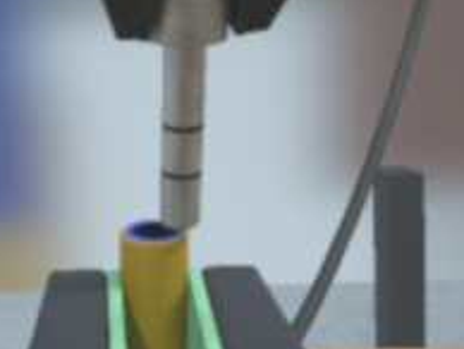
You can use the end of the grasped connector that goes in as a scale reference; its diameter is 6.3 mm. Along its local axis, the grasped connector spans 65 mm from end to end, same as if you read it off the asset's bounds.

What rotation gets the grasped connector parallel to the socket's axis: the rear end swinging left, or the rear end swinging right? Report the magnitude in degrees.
1° left
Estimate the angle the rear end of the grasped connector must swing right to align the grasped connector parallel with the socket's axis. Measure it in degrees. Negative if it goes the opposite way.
-1
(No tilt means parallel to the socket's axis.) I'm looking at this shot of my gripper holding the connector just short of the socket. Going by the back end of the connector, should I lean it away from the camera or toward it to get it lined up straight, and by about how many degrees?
Away from the camera, 4°
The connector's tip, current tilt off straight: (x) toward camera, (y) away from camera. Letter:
y
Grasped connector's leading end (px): (179, 225)
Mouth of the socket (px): (153, 230)
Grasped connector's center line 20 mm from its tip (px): (183, 104)
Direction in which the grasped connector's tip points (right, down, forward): [0.02, 0.89, 0.45]
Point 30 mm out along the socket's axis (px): (153, 44)
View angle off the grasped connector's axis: 64°
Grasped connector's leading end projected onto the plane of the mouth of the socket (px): (179, 235)
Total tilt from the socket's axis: 4°
